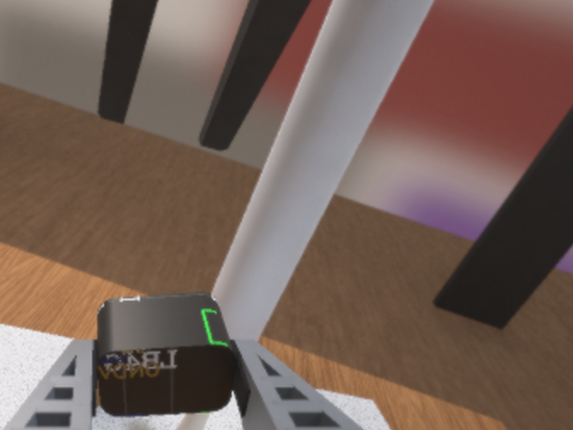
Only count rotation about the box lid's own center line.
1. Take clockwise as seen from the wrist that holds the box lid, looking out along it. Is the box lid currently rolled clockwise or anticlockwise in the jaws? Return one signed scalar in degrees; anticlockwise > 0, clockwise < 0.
4
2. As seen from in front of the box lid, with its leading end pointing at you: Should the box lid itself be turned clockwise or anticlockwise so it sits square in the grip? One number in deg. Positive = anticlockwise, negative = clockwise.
4
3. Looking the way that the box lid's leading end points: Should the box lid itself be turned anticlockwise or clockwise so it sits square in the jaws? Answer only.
clockwise
